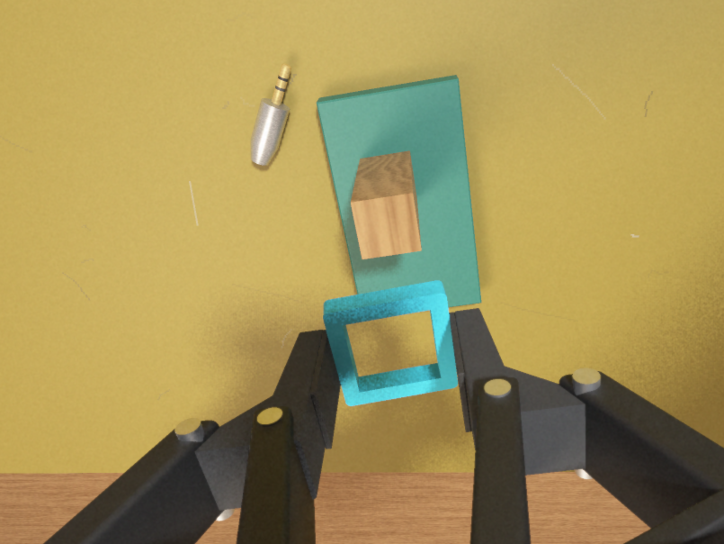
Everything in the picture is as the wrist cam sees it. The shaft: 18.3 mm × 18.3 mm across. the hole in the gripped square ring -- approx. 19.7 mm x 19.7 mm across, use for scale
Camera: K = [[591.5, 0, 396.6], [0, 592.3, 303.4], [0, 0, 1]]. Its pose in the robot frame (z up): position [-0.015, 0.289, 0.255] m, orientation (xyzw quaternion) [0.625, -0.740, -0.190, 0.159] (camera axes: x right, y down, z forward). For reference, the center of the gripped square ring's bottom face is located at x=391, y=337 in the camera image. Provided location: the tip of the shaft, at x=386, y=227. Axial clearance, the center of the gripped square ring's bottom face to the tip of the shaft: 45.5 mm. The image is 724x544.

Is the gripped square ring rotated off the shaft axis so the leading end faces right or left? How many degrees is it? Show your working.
Leading end at x=391, y=337
10 mm back along its center line: x=395, y=364
If it were straight, that would be at x=391, y=361
The difference has a component of 4.0 px right
At about 4.51 px/mm, that's 4.0 / 4.51 = 0.9 mm
Its back end leans asin(0.9 / 10) = 5° that way, so its leading end points left
=> 5 degrees left
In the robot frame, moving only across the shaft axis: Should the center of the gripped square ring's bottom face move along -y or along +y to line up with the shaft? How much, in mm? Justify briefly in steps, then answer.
Move right ≈ -2.2 mm, along [-0.20, -0.98, 0.00]
Move farther from the camera ≈ -10.0 mm, along [-0.98, 0.20, 0.00]
y: -2.2 × -0.98 + -10.0 × 0.2 = 0.2 mm
=> 0.2 mm +y
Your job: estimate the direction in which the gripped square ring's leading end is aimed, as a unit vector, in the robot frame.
[0.08, 0.07, -0.99]
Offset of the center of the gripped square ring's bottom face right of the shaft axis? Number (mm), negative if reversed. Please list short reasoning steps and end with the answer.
Leading end at x=391, y=337, shaft at x=386, y=227
Gap along the axis ≈ 45.5 mm
Pushed straight on, it lands at x=393, y=258
Its miss has a component of 7.5 px right
Scale that way ≈ 3.34 px/mm
Offset = 7.5 / 3.34 = 2.2 mm
=> 2.2
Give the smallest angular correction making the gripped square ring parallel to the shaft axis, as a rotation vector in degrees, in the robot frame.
[-4, 5, 0]
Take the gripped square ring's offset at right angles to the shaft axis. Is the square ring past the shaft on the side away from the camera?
Yes
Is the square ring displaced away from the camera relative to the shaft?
Yes
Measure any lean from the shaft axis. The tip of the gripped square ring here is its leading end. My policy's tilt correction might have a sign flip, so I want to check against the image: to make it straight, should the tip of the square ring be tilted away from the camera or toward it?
The tip should be tilted away from the camera.
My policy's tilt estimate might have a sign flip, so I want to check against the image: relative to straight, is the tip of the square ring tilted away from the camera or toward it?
The tip is tilted toward the camera.
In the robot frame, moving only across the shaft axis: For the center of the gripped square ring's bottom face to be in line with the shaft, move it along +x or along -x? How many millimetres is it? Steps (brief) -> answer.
Move right ≈ -2.2 mm, along [-0.20, -0.98, 0.00]
Move farther from the camera ≈ -10.0 mm, along [-0.98, 0.20, 0.00]
x: -2.2 × -0.2 + -10.0 × -0.98 = 10.2 mm
=> 10.2 mm +x
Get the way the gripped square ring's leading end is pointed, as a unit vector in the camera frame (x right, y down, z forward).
[-0.08, -0.54, 0.84]
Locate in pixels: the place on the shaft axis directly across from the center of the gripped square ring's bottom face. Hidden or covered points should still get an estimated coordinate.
x=383, y=300
